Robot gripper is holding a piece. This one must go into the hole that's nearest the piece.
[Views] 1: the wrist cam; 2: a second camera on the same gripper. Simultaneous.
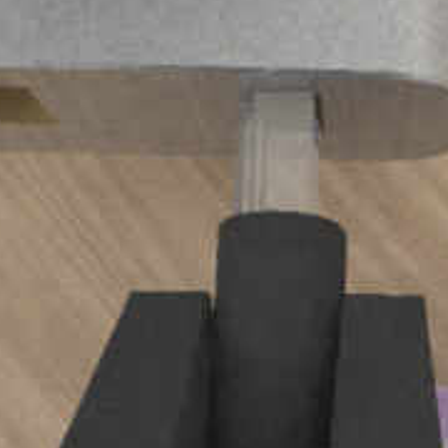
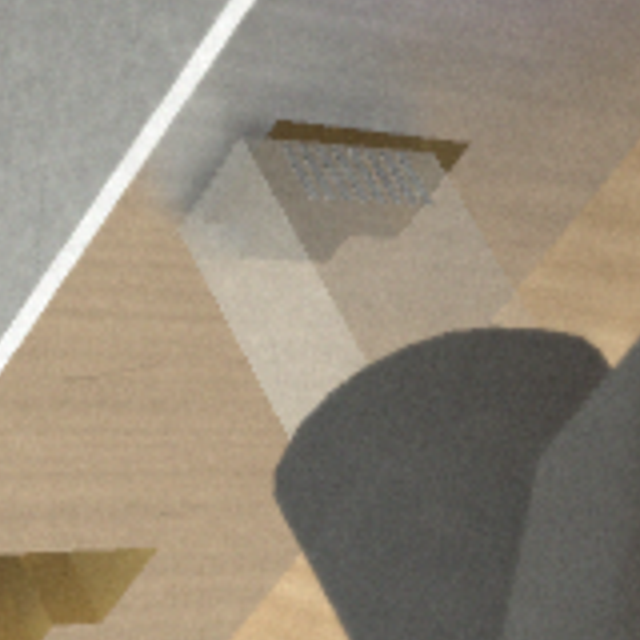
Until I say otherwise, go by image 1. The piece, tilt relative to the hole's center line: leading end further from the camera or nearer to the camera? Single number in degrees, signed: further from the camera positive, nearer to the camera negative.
0
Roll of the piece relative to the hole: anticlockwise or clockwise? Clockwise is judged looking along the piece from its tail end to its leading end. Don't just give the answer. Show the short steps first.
Across its leading end, its midline runs from [252, 108] to [325, 109]
Matched to the hole, that would run from [251, 108] to [325, 110]
So it's rolled about 2° anticlockwise
Answer: anticlockwise
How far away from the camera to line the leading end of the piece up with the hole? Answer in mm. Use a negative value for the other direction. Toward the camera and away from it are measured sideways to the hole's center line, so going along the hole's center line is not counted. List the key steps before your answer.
Image 1: leading end at [288, 109], hole at [293, 113]
Image 2: leading end at [306, 187], hole at [341, 182]
Let g be the gap along the axis, d the offset away from image 1's camera, and s the offset to the right in image 1
s ≈ -0.6 mm
In image 1 it looks -0.5 mm out along the axis: 0.93 g + 0.36 d = -0.5
In image 2 it looks -1.6 mm across the axis (right is positive): 0.57 d + 0.82 s = -1.6
Solving: g = 0.2 mm, d = -1.9 mm
Answer: +1.9
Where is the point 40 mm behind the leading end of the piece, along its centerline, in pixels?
[275, 444]
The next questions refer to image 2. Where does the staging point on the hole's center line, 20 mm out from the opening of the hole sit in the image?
[521, 495]
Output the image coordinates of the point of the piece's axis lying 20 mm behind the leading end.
[486, 505]
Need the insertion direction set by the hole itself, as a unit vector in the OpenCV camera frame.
[-0.51, -0.79, 0.35]
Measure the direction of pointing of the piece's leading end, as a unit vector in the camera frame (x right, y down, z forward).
[-0.50, -0.79, 0.36]
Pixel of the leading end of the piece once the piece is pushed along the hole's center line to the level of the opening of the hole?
[305, 184]
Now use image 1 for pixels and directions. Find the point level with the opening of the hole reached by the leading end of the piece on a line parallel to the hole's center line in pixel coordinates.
[288, 107]
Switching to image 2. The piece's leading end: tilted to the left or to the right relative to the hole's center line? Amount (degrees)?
0 degrees
